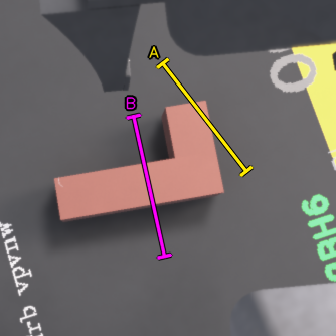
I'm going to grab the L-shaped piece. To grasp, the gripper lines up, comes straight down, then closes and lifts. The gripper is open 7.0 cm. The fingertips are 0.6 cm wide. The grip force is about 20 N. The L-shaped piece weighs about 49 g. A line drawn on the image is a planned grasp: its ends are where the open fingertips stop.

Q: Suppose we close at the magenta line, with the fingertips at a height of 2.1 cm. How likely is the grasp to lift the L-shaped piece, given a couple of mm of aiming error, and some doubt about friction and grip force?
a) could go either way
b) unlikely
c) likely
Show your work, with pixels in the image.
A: Open fingertips: (133, 116) and (164, 256)
Way in: clear.
The fingers overlap it by 0.4 cm from their tips.
Width at the pads: 2.0 cm
Once gripped, the pads press on it head-on.
Weight: about 49 g
Center of mass: (150, 174), 0.6 cm horizontally from the middle of where it's gripped
The pads can hold that.
Answer: c
